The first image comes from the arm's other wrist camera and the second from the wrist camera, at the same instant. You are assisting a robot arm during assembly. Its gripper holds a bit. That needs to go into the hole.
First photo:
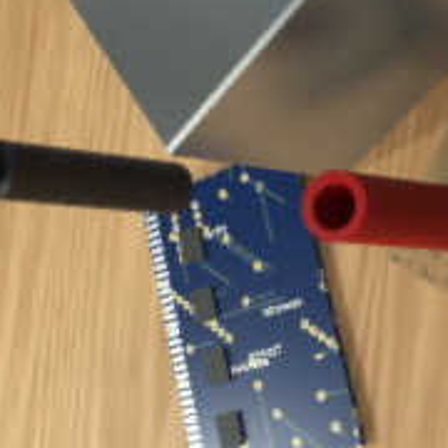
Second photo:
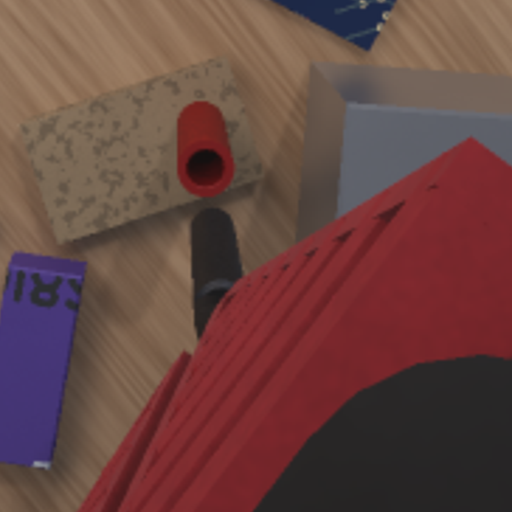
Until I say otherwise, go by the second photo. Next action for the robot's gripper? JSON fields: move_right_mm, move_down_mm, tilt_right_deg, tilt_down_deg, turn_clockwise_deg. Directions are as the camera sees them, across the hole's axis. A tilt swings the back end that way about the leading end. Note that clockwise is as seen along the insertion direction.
{"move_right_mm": 0.0, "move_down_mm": 0.0, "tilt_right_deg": 0, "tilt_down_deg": 0, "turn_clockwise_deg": 0}
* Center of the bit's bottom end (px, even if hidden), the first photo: (176,189)
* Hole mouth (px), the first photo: (333,205)
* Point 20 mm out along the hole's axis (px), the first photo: (252,197)
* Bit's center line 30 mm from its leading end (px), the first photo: (9,171)
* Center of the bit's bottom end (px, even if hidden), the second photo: (212,228)
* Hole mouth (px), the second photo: (205,168)
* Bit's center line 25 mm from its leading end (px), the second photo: (218,286)
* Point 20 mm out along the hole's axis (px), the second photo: (209,198)
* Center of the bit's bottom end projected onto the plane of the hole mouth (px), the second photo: (205,168)
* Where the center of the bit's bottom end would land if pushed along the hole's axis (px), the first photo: (333,205)
